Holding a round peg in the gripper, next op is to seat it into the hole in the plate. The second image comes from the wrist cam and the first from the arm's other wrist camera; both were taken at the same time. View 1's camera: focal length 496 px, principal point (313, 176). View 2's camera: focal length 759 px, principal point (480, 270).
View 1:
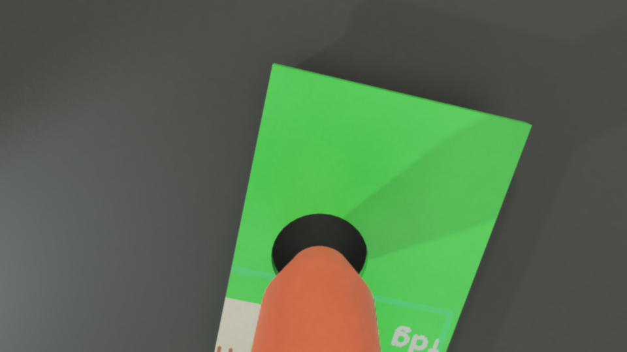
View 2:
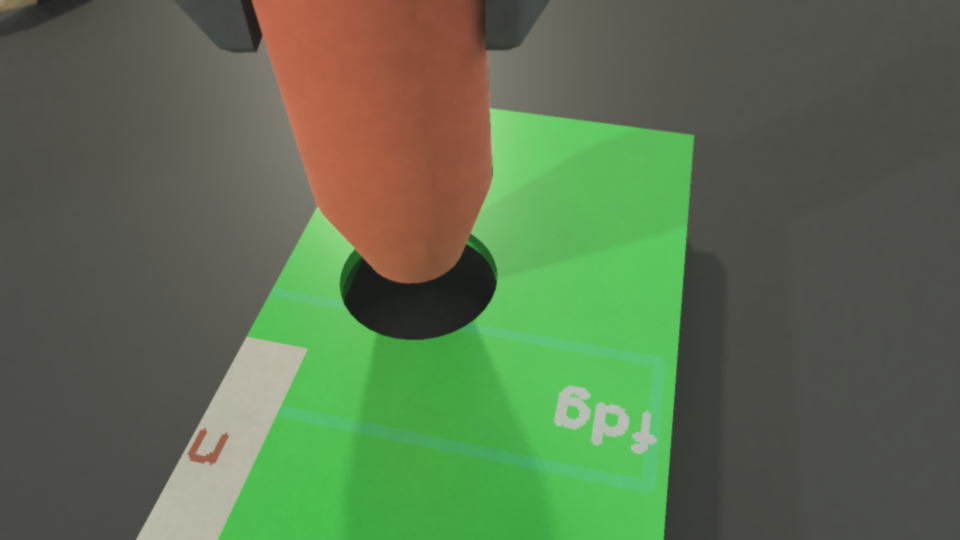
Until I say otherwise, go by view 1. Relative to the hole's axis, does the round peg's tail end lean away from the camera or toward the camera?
away
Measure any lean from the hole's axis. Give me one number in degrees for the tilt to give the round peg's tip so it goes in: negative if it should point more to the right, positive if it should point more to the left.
+2.1°
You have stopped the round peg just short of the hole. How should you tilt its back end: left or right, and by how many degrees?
Right, 2.1°
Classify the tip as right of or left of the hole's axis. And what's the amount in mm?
0.0 mm
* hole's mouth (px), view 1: (319, 258)
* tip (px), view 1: (319, 272)
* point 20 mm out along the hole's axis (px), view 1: (320, 306)
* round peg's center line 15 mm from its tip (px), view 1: (317, 315)
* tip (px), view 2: (415, 244)
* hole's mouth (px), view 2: (418, 276)
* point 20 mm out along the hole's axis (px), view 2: (407, 170)
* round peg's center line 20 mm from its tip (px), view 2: (395, 133)
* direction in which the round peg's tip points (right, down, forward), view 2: [0.05, 0.62, 0.78]
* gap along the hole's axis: 6.8 mm
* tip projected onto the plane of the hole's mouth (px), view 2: (418, 276)
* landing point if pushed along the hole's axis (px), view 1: (319, 258)
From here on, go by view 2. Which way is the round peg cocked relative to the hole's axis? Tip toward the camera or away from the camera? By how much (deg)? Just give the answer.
away, 3.0°
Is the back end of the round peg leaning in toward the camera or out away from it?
toward
